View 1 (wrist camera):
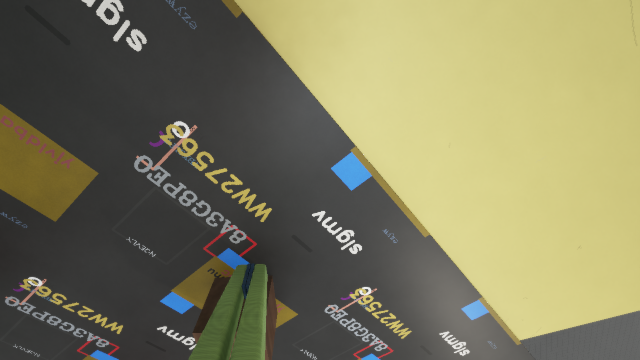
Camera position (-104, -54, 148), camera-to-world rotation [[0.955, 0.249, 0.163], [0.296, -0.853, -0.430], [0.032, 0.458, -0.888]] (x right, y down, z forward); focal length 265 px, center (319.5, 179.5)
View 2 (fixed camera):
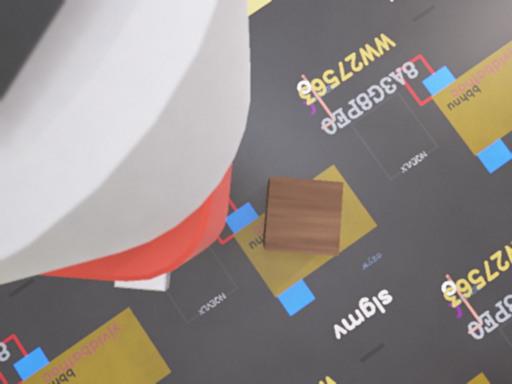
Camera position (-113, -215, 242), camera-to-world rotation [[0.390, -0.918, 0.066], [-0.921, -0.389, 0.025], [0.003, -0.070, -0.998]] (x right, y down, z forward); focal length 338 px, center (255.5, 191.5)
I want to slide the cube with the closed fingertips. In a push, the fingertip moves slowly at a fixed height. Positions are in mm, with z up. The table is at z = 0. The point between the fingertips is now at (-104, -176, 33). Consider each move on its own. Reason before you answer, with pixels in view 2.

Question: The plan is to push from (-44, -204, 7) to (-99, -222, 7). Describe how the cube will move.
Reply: Center of mass: (299, 215)
Path: (277, 120) to (271, 201)
Looking along the push, its line passes 18 mm right of the center of mass.
Pushing on the right turns it counterclockwise.
Answer: It slides, and turns counterclockwise by about 35° (seen from above).

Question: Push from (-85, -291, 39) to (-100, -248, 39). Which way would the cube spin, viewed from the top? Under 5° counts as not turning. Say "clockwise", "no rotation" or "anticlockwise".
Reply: Center of mass: (299, 215)
Path: (389, 222) to (313, 216)
The line of the push goes through the center of mass.
That leaves almost no lever to turn it.
Answer: no rotation

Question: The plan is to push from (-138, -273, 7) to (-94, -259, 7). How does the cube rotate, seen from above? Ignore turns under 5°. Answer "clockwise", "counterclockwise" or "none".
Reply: Center of mass: (299, 215)
Path: (318, 282) to (323, 214)
Looking along the push, its line passes 18 mm right of the center of mass.
Pushing on the right turns it counterclockwise.
Answer: counterclockwise
